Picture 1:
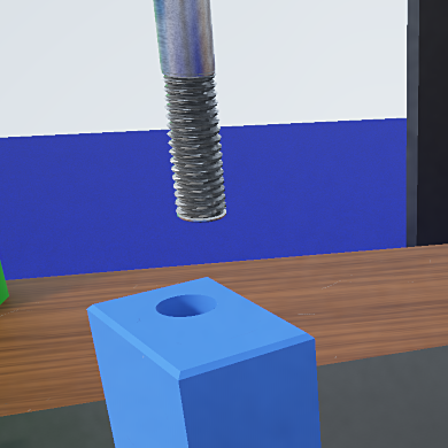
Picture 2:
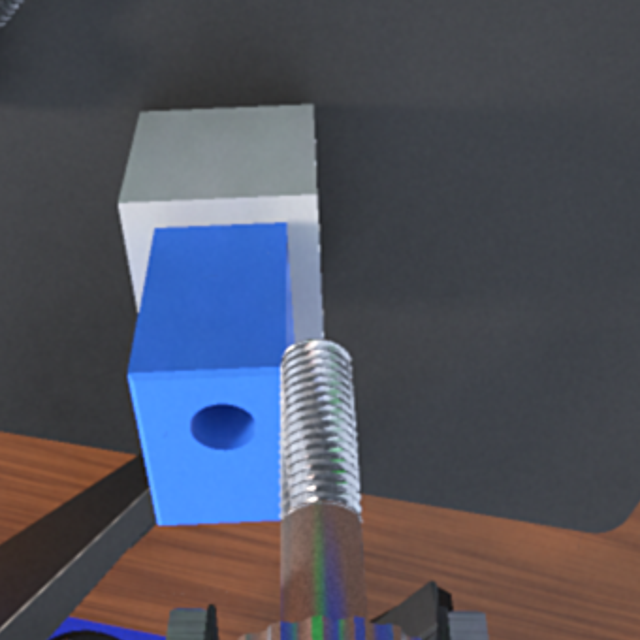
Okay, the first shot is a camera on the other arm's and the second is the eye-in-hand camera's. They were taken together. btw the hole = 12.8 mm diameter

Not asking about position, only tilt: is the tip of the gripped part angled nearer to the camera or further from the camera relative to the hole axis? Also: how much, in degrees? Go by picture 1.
3° further

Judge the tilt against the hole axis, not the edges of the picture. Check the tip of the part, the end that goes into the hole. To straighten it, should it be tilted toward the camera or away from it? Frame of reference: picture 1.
Toward the camera

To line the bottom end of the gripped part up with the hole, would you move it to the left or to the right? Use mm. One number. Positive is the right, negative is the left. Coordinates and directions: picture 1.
-5.9

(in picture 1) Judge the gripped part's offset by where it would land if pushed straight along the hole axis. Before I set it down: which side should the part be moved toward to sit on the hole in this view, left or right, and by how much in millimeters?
Left, 5.9 millimeters

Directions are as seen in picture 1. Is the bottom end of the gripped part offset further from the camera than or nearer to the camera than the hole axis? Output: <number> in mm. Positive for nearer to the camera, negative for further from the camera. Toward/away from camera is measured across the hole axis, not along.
-31.3

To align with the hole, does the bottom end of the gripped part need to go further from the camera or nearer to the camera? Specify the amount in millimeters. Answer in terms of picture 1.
31.3 mm nearer

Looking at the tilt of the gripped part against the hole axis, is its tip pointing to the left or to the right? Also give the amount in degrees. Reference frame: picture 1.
2° left

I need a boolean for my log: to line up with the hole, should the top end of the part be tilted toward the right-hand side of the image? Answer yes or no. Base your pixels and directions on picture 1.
no
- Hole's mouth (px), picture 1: [186, 305]
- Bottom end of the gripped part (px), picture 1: [201, 214]
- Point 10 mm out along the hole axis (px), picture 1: [180, 259]
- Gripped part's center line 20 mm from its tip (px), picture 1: [193, 127]
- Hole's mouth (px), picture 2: [223, 427]
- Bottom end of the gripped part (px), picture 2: [315, 361]
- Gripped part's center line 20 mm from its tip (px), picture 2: [318, 458]
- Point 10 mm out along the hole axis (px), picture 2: [220, 468]
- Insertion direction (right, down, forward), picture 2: [-0.03, -0.58, 0.81]
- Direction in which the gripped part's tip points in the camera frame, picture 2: [-0.03, -0.63, 0.78]
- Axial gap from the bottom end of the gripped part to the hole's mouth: 10.3 mm
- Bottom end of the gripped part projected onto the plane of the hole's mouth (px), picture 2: [314, 320]
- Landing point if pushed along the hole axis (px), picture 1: [207, 256]
